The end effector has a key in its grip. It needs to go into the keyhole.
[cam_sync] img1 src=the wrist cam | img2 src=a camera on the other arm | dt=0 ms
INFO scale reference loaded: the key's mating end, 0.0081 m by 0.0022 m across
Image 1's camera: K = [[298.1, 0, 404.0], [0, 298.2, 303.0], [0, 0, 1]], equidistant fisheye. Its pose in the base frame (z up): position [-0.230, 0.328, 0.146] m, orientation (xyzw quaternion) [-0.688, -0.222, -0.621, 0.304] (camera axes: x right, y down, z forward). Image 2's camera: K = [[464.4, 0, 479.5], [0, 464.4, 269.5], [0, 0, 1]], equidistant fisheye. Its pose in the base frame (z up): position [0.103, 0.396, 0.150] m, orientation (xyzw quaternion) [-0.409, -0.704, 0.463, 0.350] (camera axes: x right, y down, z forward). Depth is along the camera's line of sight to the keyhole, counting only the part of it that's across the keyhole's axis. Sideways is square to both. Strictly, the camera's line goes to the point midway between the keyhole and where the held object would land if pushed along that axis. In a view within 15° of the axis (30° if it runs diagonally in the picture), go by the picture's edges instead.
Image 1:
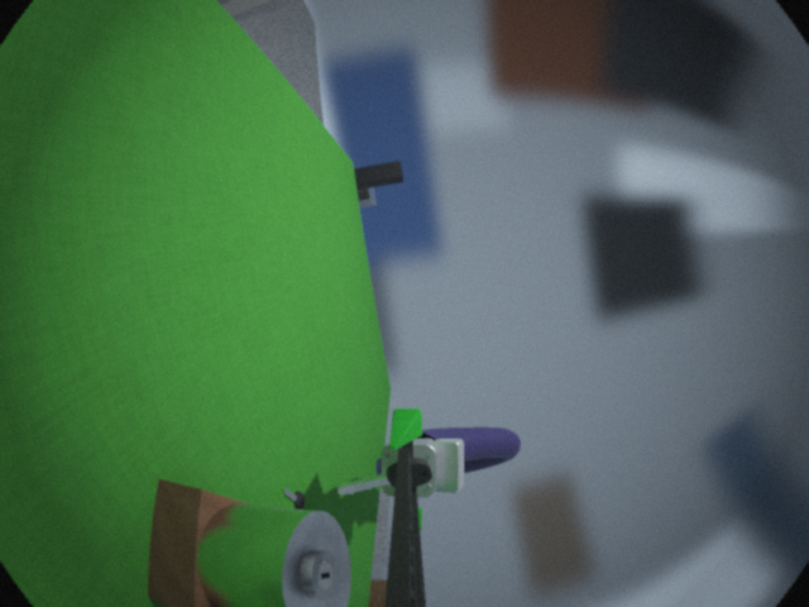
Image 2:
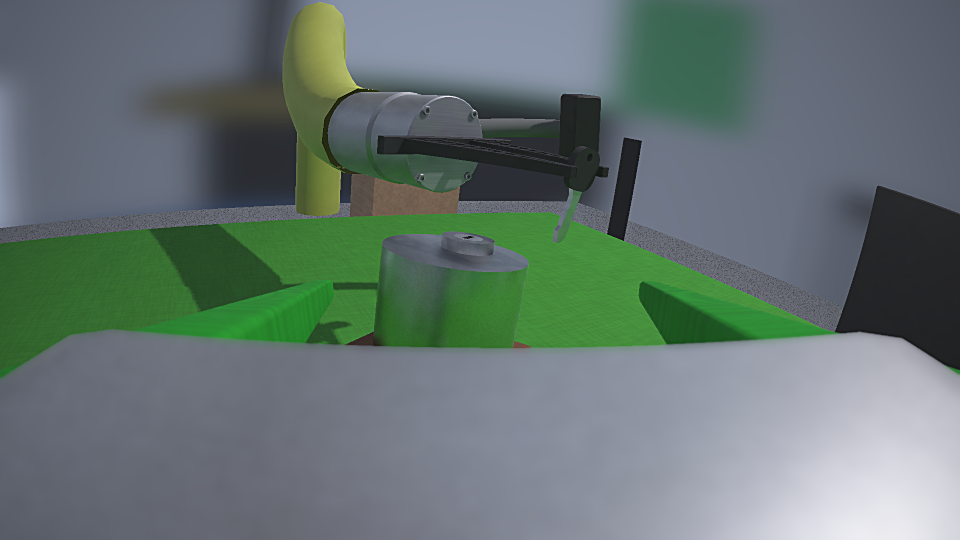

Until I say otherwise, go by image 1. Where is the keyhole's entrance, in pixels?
(325, 575)
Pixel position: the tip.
(338, 490)
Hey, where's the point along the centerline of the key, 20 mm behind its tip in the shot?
(379, 482)
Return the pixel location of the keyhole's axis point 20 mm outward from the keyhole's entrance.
(368, 578)
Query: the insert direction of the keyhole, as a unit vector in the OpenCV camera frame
[-0.97, 0.21, 0.11]
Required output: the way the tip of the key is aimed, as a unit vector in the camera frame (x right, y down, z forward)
[-0.95, 0.31, -0.02]
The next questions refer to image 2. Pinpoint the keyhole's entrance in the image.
(468, 237)
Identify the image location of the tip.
(556, 242)
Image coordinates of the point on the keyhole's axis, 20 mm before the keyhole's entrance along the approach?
(474, 196)
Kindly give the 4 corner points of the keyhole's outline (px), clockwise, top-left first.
(461, 237), (469, 235), (475, 237), (467, 239)
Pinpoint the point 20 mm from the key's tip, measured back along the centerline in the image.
(571, 199)
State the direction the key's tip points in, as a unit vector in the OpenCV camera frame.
[-0.30, 0.90, 0.31]
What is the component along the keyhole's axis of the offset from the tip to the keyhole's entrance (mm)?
7
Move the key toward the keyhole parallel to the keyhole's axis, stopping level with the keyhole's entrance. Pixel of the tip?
(553, 257)
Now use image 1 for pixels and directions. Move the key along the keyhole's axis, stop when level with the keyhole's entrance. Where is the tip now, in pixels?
(324, 491)
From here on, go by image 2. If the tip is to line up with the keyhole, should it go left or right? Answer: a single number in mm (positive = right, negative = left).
-40
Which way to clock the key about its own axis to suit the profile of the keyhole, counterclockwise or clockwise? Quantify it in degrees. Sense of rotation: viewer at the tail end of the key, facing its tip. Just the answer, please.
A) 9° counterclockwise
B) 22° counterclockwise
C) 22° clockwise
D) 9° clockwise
B
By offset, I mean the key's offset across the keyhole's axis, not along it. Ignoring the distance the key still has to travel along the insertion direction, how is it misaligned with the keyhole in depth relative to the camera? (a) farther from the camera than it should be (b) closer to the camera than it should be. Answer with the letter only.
b
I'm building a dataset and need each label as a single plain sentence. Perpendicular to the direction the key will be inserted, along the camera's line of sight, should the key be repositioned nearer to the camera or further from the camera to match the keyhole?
It should be repositioned further from the camera.
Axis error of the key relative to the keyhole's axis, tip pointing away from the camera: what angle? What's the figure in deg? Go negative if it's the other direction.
4
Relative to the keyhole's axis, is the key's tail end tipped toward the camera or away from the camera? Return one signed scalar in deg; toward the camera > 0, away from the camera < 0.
4
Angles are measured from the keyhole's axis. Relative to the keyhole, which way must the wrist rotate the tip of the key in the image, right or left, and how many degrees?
Right, 9 degrees
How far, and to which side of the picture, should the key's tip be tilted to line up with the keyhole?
9° to the right
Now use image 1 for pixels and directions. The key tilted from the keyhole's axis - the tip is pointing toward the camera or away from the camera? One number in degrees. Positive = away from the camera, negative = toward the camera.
-1
